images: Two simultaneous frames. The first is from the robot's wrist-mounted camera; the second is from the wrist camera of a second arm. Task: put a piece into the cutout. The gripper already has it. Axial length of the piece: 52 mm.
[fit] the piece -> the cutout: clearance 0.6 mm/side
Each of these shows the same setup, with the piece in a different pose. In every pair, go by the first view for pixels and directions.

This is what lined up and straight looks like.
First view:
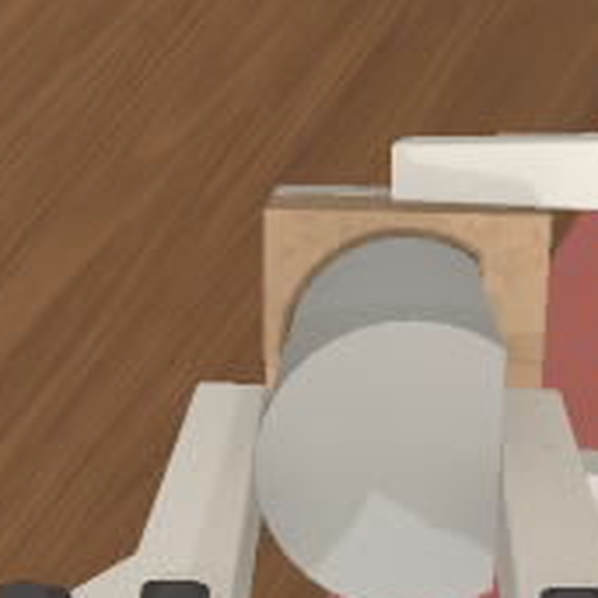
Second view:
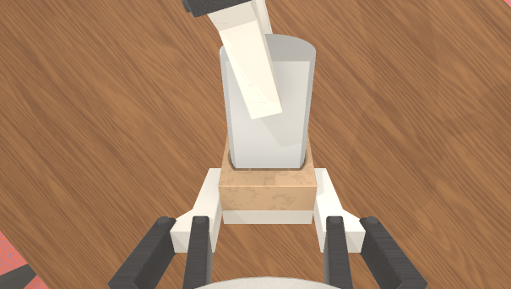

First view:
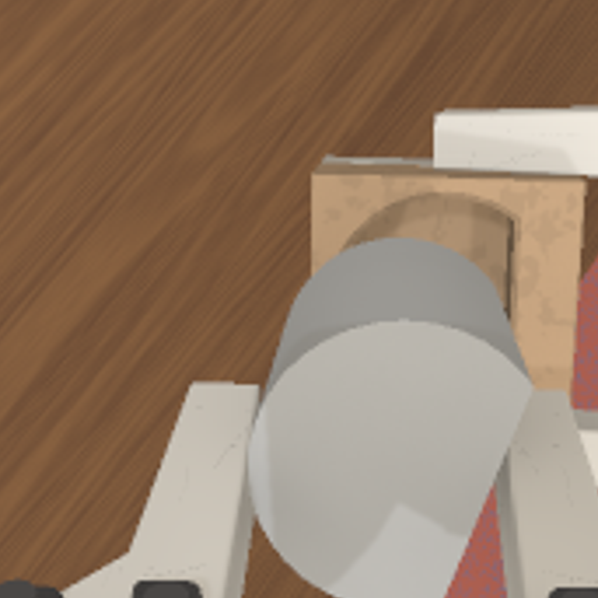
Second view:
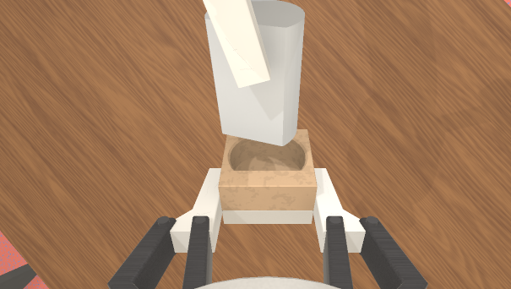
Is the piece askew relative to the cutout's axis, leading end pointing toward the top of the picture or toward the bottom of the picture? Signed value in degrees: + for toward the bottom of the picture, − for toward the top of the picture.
-1

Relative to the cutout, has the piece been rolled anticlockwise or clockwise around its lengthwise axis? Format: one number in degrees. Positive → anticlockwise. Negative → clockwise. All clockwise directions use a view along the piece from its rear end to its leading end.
-19

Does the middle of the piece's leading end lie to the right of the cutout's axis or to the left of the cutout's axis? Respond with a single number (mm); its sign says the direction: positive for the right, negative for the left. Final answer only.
-7.3

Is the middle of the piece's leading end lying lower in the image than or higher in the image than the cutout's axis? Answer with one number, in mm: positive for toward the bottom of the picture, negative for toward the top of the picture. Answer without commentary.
4.0
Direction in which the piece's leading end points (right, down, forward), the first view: [-0.01, -0.30, 0.95]

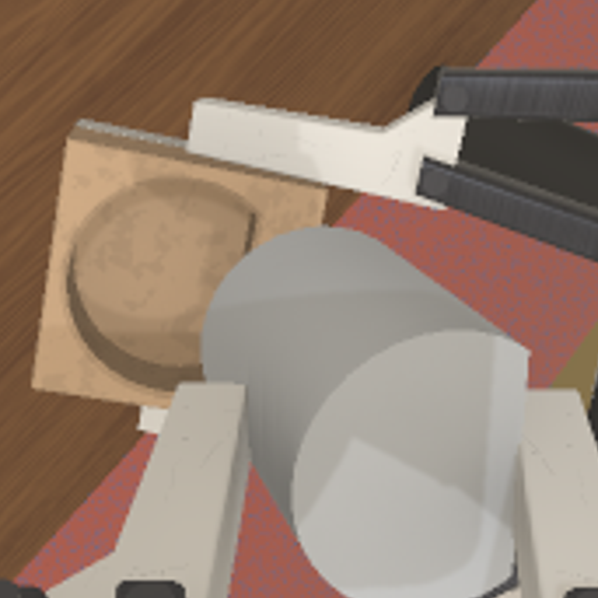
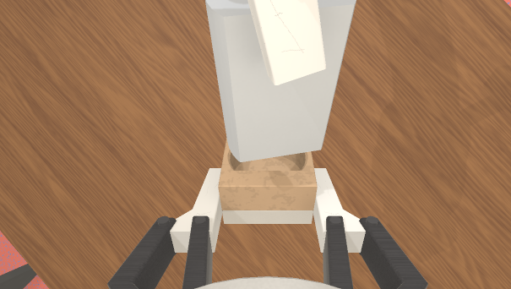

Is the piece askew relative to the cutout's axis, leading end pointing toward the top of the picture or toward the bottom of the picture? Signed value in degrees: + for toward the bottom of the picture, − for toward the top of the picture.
-2

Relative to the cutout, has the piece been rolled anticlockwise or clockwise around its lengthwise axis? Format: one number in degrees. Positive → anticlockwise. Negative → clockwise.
11

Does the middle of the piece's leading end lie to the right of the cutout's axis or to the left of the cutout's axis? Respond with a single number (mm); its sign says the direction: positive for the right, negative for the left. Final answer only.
21.8

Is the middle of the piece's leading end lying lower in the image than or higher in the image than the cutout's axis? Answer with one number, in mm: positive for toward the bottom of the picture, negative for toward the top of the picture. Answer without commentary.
2.0
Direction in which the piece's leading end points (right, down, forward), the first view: [-0.34, -0.35, 0.87]

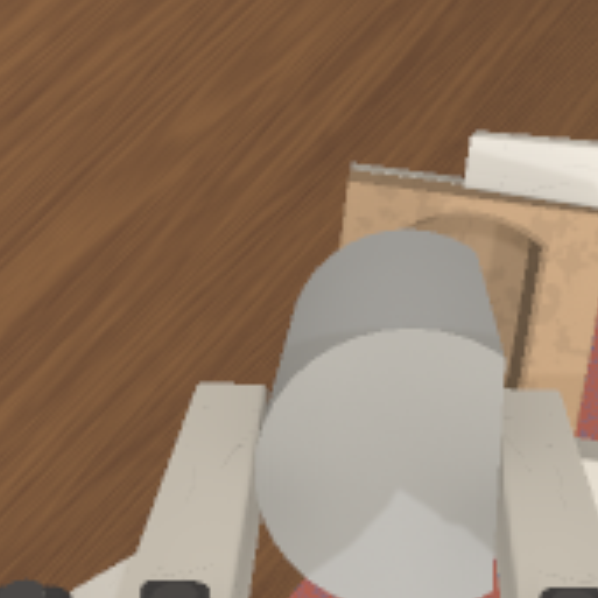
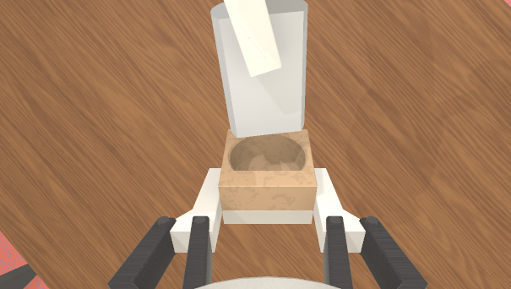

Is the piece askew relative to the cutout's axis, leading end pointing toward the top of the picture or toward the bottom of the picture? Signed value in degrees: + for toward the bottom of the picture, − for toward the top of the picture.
-3

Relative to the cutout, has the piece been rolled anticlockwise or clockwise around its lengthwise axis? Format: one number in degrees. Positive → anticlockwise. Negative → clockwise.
6

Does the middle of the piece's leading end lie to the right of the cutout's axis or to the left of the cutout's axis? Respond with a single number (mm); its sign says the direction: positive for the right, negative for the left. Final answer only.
-10.0

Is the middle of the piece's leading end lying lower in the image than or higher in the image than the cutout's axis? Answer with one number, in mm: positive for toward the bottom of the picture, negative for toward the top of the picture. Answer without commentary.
-0.9
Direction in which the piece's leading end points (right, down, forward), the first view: [0.00, -0.34, 0.94]

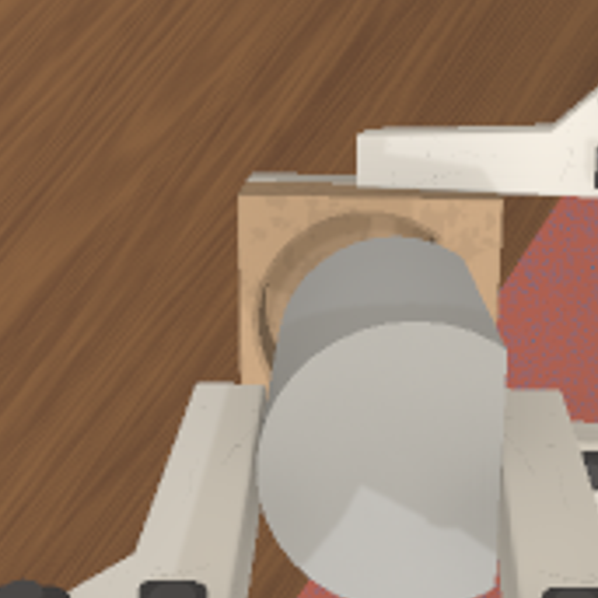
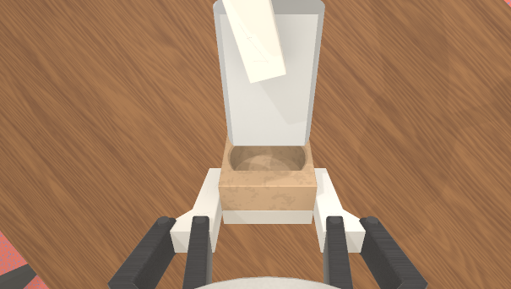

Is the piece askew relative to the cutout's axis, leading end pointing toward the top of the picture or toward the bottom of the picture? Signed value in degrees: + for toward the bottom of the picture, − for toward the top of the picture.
0

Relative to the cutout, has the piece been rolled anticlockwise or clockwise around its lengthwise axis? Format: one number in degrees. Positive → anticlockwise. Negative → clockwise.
0

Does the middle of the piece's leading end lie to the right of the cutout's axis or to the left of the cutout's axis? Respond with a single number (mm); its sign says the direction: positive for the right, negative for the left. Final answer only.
4.1

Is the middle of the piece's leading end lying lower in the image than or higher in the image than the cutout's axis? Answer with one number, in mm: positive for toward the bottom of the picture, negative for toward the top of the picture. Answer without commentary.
-0.4
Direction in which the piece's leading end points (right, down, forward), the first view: [-0.04, -0.30, 0.95]
